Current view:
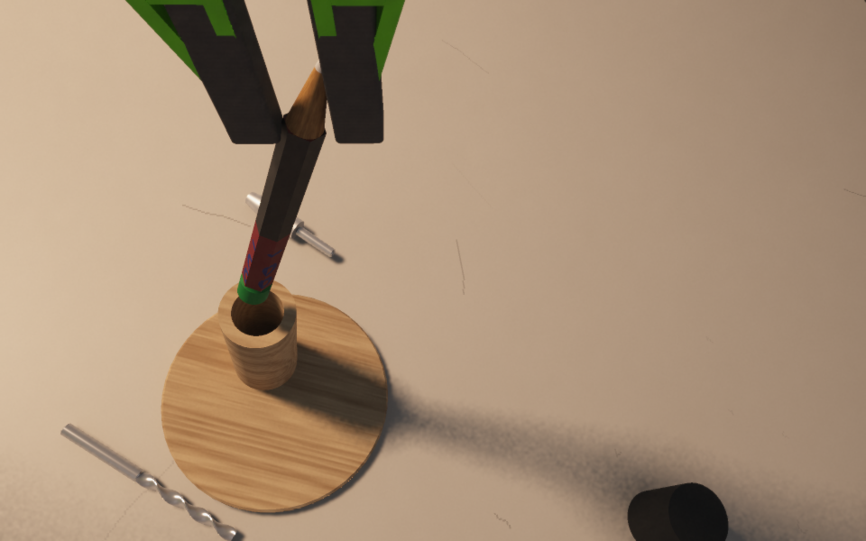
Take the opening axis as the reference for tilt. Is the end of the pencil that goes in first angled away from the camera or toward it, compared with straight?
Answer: toward

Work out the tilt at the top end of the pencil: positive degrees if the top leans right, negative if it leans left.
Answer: +12°

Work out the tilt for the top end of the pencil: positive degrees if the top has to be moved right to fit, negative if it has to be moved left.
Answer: -12°

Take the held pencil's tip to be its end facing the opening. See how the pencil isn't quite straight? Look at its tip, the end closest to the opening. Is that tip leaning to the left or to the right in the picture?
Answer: Left

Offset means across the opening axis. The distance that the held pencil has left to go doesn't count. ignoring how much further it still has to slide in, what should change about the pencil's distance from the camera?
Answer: make it closer

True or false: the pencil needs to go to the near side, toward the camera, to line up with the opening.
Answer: True

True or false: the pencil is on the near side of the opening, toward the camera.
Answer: False
